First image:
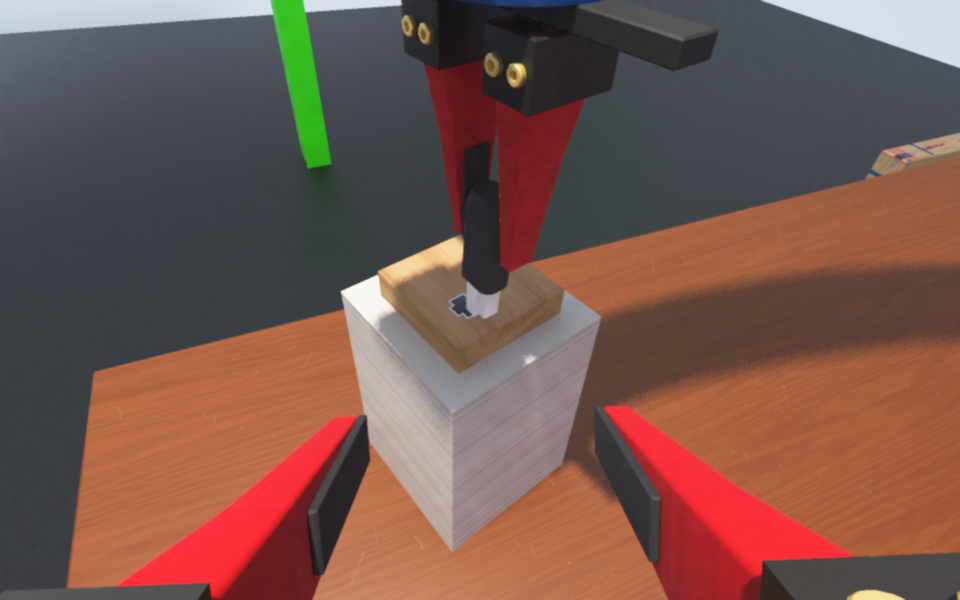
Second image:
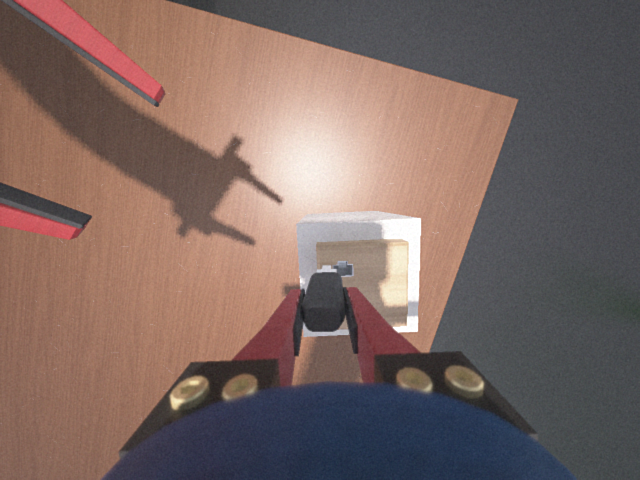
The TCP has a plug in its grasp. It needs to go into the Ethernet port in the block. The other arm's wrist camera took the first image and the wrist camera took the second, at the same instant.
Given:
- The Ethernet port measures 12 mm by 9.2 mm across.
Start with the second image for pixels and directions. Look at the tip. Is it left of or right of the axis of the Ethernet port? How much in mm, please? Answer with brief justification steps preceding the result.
Tip at x=327, y=274, Ethernet port at x=343, y=270
Gap along the axis ≈ 7.2 mm
Pushed straight in, it lands at x=326, y=270
Its miss has a component of 15.9 px left
Scale that way ≈ 1.58 px/mm
Offset = 15.9 / 1.58 = 10.1 mm
=> 10.1 mm left
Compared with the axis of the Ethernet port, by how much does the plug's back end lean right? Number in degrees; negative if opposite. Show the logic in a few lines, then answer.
Tip at x=327, y=274
50 mm back along its center line: x=322, y=315
If it were straight, that would be at x=330, y=316
The difference has a component of 7.8 px left
At about 2.61 px/mm, that's 7.8 / 2.61 = 3.0 mm
Its back end leans asin(3.0 / 50) = 3° that way, so its tip points right
=> -3
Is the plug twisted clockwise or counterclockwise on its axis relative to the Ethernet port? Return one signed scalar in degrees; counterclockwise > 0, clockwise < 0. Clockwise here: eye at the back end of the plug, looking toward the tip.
-1
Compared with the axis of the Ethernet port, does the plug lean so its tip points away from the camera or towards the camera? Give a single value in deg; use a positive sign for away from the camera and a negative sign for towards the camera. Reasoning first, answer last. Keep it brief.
If it were straight, the plug would be seen about 18° from end-on
It's seen about 18° from end-on
Its back end leans 18 - 18 = 0°
=> 0
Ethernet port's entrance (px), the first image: x=465, y=305
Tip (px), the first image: x=481, y=307
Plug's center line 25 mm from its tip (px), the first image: x=486, y=258
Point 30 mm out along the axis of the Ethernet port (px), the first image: x=466, y=247
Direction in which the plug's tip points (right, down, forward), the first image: [-0.07, 0.70, 0.71]
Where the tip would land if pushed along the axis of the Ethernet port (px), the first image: x=480, y=320
